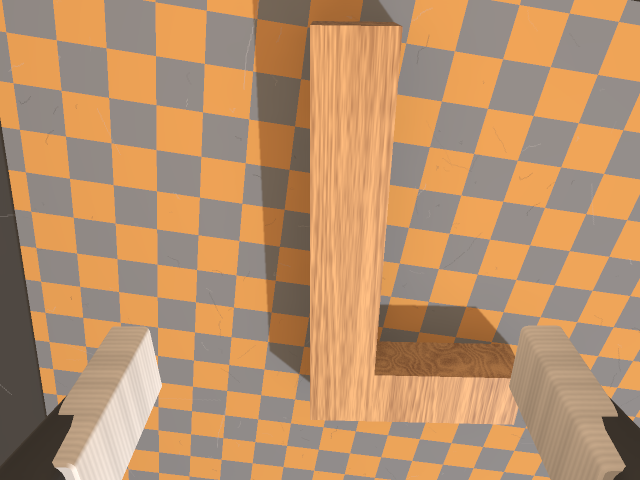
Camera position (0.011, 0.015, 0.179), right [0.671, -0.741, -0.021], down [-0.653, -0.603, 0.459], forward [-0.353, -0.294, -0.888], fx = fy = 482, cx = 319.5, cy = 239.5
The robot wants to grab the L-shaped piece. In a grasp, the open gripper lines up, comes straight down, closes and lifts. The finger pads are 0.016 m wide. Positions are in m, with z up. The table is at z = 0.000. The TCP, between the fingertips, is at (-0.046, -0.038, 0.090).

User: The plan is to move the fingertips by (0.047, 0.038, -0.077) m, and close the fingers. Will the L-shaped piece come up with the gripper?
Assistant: Yes

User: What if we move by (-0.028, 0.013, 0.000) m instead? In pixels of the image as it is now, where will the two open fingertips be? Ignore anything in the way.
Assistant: (51, 393) and (388, 394)

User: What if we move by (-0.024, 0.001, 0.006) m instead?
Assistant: (91, 425) and (438, 426)

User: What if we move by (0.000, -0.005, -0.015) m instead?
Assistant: (190, 331) and (507, 330)

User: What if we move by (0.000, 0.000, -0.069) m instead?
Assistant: (217, 231) and (450, 229)

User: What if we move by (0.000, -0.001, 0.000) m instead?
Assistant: (159, 359) and (516, 359)

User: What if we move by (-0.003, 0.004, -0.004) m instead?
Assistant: (141, 346) and (488, 346)
